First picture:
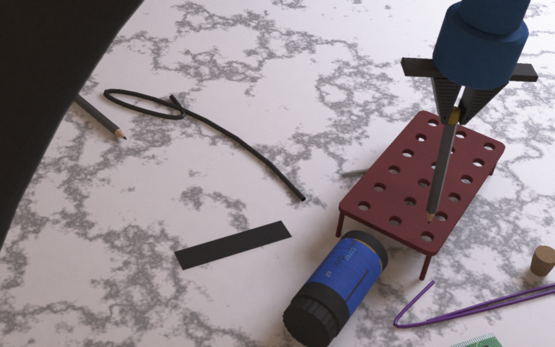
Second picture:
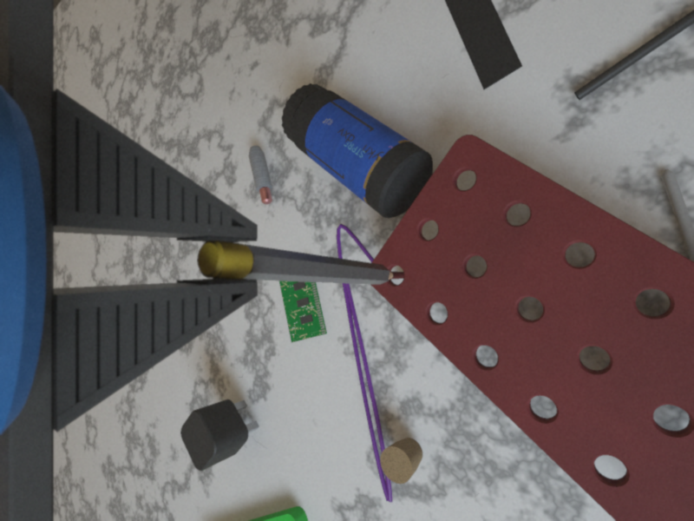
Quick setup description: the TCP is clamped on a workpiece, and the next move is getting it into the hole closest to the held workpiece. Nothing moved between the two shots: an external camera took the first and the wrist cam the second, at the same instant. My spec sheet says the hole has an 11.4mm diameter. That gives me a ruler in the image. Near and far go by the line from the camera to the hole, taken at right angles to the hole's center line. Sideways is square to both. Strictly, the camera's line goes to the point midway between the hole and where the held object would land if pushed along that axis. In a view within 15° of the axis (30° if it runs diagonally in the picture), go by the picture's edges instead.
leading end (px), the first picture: (428, 223)
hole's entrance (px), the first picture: (427, 236)
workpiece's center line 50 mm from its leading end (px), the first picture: (438, 180)
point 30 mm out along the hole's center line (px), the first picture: (434, 212)
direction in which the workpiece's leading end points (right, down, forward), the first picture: [-0.03, 0.79, 0.62]
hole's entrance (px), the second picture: (394, 275)
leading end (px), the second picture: (393, 275)
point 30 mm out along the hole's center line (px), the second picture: (367, 275)
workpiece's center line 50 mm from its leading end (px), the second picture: (347, 271)
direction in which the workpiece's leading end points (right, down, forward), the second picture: [0.51, 0.07, 0.86]
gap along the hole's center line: 1.1 cm
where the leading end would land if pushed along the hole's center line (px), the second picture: (402, 275)
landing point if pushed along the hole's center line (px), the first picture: (425, 232)

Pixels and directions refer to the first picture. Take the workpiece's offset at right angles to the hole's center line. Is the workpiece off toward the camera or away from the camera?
away from the camera

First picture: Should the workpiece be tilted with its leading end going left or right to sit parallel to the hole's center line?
left

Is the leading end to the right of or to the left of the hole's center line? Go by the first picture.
left

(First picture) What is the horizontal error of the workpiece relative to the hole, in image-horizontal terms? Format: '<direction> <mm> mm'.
left 2 mm

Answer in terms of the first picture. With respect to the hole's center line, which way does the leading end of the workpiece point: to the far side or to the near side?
near side
